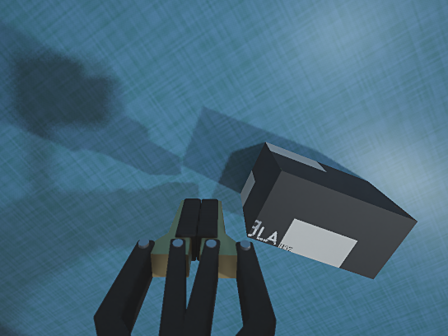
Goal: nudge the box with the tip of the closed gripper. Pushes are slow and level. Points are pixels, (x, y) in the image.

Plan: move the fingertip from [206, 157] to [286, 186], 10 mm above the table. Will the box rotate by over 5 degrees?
No
